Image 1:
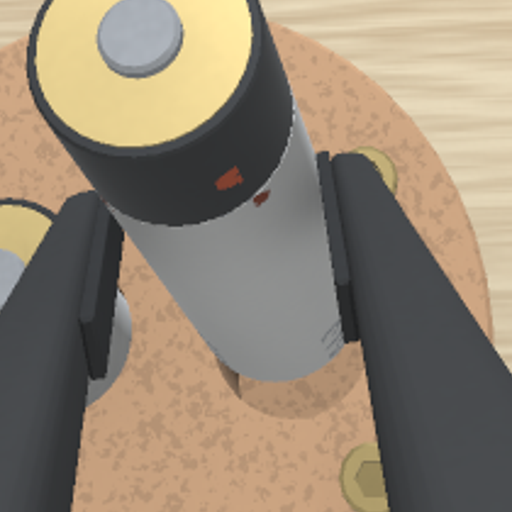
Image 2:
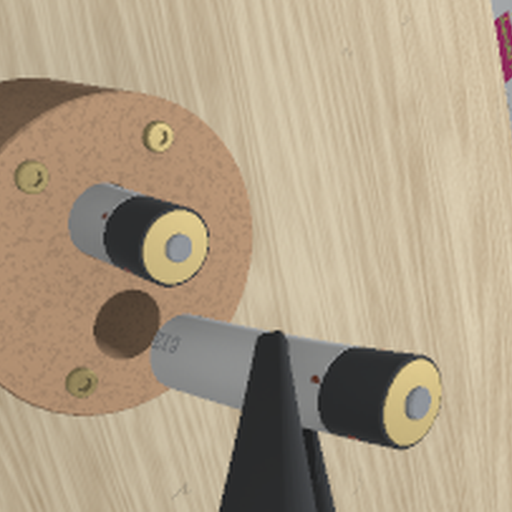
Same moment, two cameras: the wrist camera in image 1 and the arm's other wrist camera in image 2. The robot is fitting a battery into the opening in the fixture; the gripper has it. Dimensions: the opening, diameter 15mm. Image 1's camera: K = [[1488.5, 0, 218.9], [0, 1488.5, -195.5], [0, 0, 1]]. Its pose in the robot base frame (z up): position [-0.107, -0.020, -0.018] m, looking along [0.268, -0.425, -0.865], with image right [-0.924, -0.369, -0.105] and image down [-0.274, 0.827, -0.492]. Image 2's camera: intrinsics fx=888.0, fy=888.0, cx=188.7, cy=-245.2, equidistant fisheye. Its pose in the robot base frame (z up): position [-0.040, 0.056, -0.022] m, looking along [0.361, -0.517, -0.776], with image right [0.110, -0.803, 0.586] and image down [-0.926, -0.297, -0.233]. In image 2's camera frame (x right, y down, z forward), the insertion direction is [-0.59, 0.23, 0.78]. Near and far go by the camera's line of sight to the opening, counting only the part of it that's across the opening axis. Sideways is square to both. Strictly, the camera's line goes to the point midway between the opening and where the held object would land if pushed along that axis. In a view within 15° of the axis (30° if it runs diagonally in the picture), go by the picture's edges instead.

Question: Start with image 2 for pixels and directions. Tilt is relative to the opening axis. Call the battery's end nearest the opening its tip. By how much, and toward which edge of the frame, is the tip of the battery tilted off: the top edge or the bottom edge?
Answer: 7° toward the bottom edge
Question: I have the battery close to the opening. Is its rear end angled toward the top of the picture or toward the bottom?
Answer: Top
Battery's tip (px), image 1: (277, 295)
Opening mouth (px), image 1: (290, 334)
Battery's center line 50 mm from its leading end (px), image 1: (142, 40)
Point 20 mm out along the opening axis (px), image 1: (275, 290)
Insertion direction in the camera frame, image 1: [0.10, 0.49, 0.86]
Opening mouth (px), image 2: (127, 325)
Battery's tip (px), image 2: (181, 351)
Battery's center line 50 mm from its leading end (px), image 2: (413, 402)
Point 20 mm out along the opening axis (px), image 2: (189, 355)
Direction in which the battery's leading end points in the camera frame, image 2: [-0.64, 0.32, 0.70]
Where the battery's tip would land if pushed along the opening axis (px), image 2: (128, 324)
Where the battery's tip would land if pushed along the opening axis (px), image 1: (290, 333)
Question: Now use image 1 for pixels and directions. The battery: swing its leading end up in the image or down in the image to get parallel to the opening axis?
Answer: Up
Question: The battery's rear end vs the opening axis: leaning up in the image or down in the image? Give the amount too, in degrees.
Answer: Up, 5°
